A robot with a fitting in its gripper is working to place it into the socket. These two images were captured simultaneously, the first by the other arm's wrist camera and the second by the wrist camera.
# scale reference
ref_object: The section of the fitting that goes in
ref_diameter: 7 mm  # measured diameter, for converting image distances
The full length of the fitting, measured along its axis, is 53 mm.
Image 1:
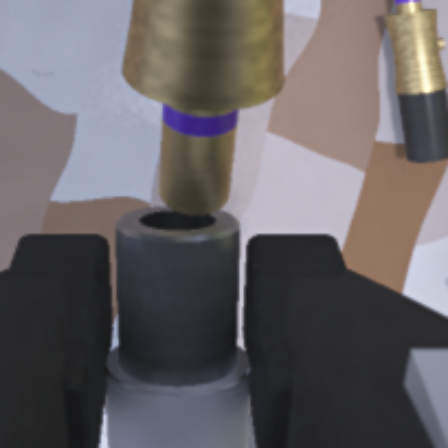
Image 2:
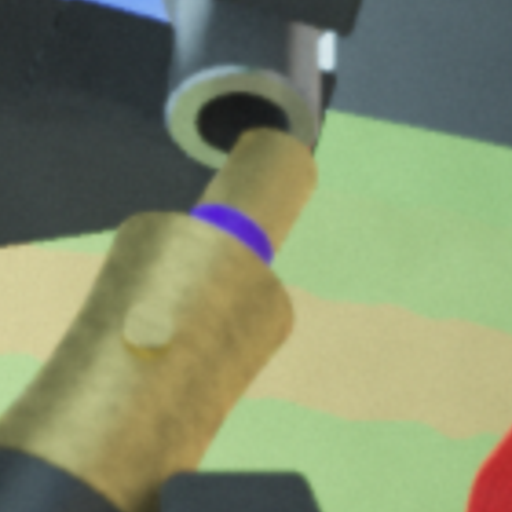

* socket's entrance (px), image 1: (177, 219)
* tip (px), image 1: (193, 195)
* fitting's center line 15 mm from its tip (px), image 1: (204, 56)
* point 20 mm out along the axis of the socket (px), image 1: (177, 6)
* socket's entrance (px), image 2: (242, 125)
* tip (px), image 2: (279, 161)
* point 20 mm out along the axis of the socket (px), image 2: (227, 337)
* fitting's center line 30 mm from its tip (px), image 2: (91, 461)
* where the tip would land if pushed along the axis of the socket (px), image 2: (279, 145)
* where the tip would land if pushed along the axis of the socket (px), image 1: (193, 211)

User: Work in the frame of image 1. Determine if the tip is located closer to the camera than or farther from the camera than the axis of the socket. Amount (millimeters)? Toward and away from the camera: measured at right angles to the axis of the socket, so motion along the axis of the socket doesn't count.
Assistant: farther, 3.3 mm

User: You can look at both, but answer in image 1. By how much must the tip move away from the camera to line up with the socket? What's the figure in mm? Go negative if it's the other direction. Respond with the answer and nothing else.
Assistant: -3.3

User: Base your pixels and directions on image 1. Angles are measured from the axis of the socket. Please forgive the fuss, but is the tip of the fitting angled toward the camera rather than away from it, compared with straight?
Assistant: No

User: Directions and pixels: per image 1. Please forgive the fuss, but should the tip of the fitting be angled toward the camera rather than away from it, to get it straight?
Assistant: Yes

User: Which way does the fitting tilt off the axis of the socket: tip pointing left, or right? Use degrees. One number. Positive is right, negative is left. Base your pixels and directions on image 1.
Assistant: -3
